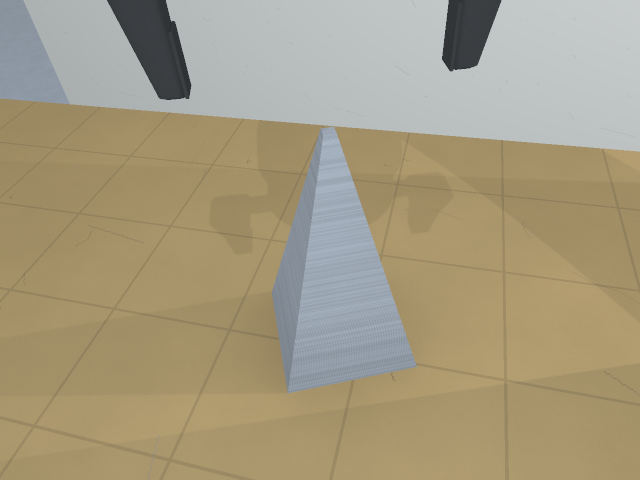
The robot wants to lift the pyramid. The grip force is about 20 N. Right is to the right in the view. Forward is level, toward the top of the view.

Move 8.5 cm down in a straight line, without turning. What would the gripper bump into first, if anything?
The pyramid
